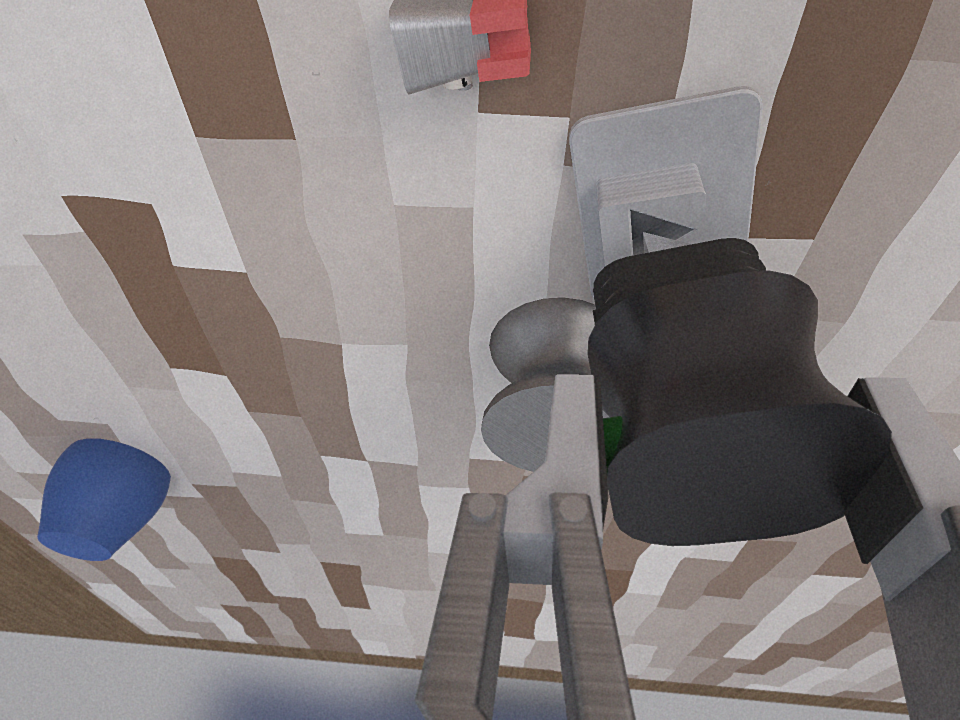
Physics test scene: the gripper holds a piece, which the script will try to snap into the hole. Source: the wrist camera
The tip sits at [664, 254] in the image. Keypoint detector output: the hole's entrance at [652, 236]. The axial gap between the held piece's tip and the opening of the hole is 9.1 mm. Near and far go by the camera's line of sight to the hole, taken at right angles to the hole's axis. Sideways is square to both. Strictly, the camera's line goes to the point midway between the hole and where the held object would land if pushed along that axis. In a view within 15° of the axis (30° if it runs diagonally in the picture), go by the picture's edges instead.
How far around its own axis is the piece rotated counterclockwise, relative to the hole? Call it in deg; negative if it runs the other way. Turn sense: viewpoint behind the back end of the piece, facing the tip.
+1
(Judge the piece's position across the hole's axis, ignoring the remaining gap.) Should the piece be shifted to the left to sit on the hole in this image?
Yes
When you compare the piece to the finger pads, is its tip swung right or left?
Left
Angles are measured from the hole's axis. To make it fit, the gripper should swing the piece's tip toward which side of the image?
Right
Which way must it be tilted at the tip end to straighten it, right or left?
right
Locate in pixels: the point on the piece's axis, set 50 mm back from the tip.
[711, 399]
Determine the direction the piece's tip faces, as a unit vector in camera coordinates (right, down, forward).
[0.01, -0.74, 0.67]
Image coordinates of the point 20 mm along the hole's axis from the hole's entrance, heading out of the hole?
[661, 283]
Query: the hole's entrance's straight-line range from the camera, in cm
17.6 cm
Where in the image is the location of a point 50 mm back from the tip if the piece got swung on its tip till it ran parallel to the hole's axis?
[694, 400]
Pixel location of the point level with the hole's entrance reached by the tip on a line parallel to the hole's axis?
[660, 234]
